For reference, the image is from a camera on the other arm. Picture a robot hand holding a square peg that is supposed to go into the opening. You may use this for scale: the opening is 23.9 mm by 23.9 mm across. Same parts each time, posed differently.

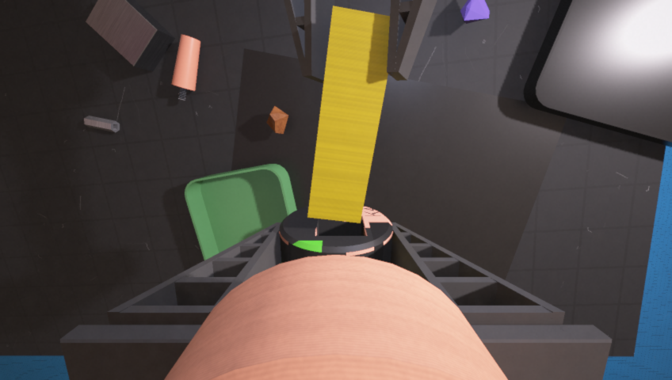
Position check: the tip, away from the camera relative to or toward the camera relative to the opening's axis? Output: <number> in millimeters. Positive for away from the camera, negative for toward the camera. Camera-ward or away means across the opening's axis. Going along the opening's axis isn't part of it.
-4
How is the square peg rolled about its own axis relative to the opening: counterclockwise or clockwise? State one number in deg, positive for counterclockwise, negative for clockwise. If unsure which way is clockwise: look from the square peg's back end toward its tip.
2.8
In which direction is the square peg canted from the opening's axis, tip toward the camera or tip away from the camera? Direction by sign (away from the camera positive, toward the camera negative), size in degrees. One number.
0.8

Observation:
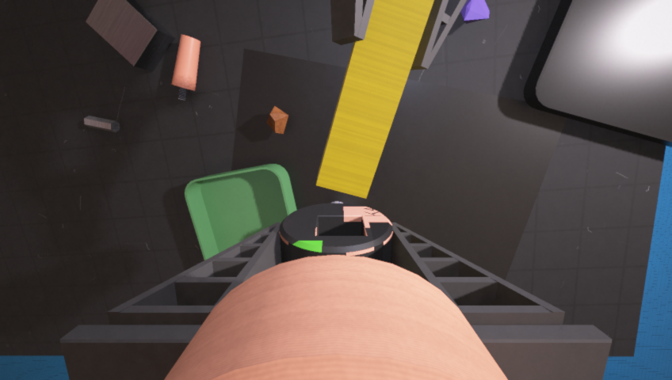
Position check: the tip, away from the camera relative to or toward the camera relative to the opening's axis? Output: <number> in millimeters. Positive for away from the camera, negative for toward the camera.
2
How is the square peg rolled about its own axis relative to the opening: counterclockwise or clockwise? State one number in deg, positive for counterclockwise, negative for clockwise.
1.0
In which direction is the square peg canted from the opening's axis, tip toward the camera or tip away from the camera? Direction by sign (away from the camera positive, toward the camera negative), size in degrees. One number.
1.1

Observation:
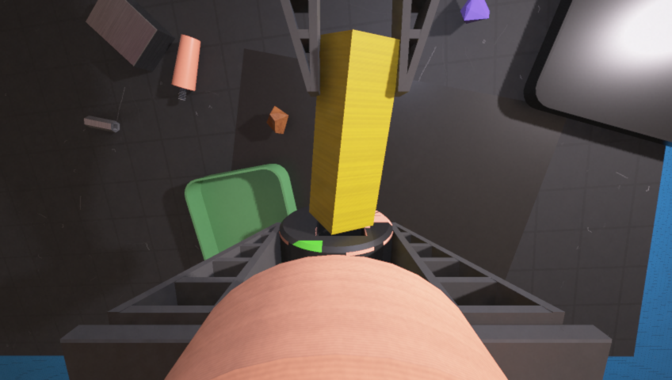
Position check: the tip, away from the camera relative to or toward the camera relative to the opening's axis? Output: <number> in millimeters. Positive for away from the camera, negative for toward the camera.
0
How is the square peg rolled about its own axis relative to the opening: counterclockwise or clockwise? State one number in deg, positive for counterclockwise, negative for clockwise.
30.8
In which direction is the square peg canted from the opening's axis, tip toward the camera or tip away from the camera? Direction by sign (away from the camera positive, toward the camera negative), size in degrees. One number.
4.3

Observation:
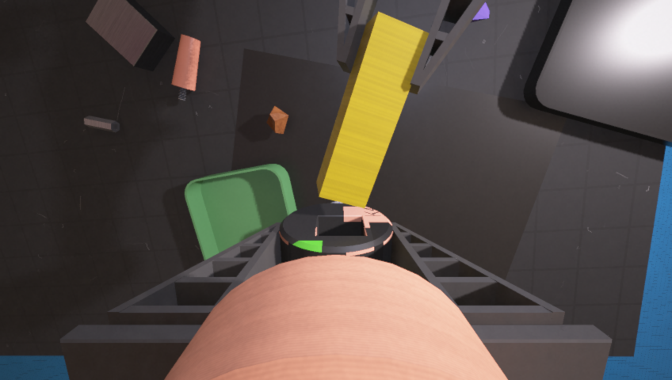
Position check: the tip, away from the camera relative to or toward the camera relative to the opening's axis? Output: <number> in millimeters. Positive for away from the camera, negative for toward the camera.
9
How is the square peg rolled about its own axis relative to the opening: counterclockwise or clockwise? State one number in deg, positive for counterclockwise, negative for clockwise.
7.2
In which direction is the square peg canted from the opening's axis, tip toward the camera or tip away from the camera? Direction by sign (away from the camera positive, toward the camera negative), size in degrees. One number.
-0.5
